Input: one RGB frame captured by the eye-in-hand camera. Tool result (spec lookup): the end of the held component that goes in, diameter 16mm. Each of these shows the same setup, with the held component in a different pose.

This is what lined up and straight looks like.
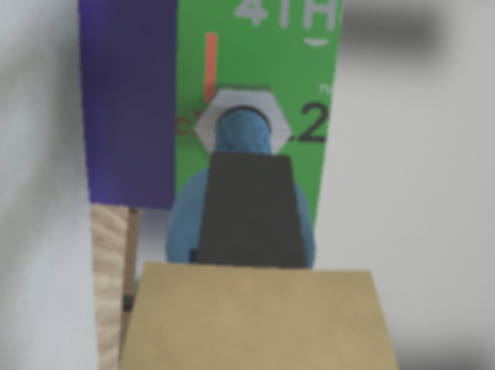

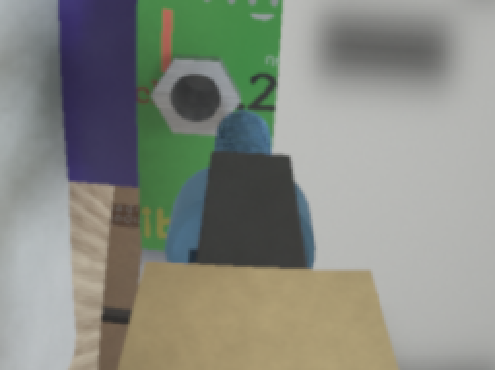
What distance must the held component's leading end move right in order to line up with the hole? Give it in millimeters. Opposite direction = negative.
-16.4
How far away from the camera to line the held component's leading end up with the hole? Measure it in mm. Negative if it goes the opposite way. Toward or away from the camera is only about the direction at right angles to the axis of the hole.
-1.3
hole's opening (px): (195, 98)
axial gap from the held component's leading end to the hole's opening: 19.9 mm

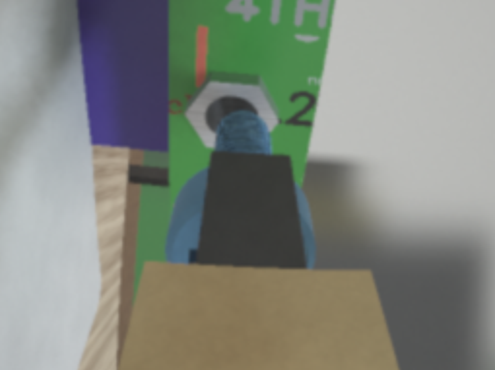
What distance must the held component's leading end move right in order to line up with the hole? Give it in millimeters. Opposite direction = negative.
-3.8
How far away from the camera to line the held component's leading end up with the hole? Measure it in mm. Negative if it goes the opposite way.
1.8
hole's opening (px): (231, 118)
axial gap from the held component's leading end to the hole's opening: 9.7 mm

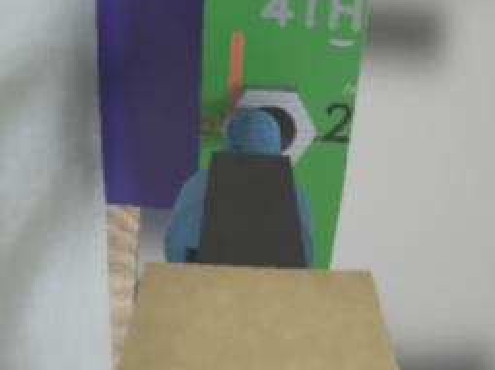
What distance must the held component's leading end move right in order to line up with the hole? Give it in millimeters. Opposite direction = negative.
4.5
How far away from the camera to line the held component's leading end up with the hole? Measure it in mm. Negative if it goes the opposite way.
0.6
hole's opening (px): (268, 131)
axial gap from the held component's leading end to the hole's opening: 2.3 mm

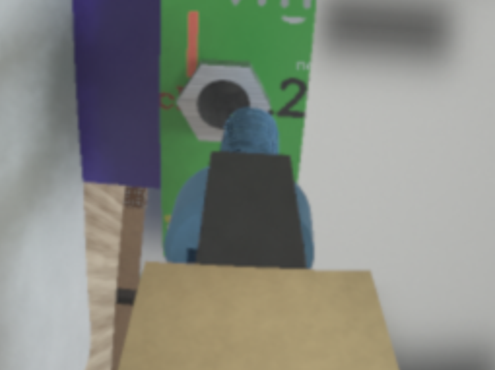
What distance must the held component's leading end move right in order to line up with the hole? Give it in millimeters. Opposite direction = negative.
-8.9
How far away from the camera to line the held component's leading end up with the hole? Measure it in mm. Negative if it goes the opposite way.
-2.4
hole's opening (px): (223, 105)
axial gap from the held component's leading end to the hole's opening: 11.8 mm

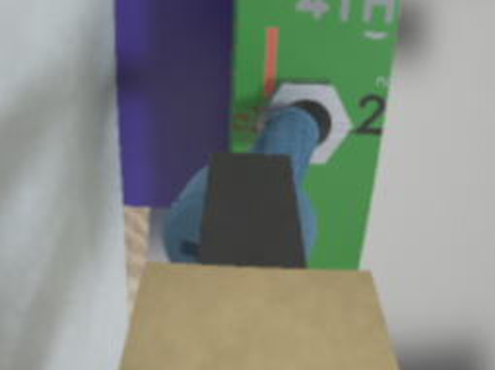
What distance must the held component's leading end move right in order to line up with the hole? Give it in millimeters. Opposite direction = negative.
3.8
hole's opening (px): (304, 125)
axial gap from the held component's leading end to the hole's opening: 3.3 mm

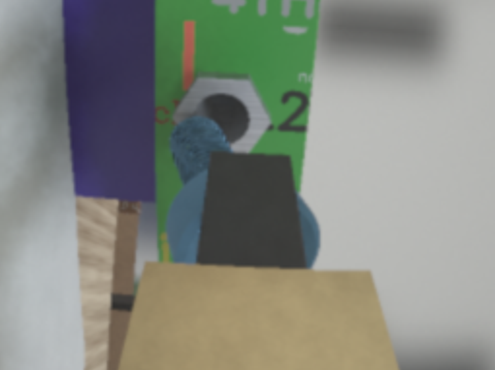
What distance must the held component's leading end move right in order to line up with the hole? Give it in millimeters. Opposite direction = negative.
6.5
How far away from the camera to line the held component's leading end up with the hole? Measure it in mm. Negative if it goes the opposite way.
-5.8
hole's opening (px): (221, 119)
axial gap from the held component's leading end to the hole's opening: 4.4 mm

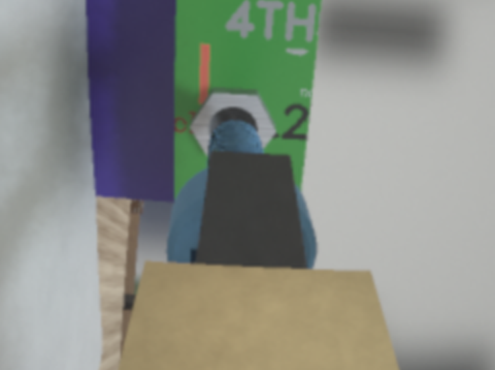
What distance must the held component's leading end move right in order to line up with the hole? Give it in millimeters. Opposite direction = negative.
-0.8
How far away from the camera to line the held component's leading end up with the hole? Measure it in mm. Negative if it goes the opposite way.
6.0
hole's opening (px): (233, 129)
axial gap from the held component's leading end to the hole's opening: 23.9 mm
